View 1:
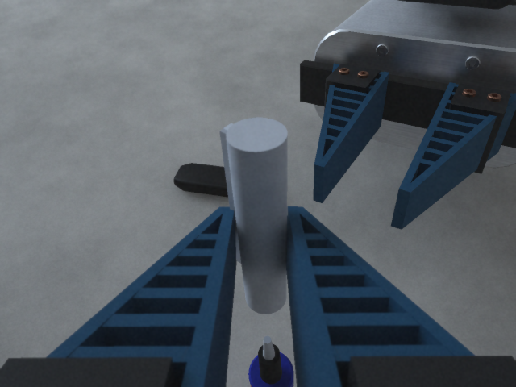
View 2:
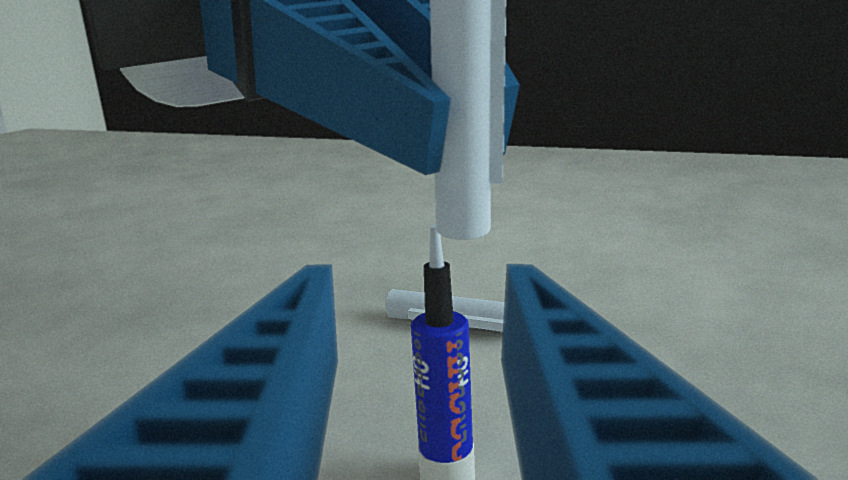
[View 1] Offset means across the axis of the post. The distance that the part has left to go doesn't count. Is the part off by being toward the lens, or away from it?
Away from the lens, 11 mm.
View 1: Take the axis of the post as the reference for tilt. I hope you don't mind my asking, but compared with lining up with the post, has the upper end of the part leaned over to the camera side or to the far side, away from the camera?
Far side
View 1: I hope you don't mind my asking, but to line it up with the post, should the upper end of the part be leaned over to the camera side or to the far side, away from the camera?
Camera side
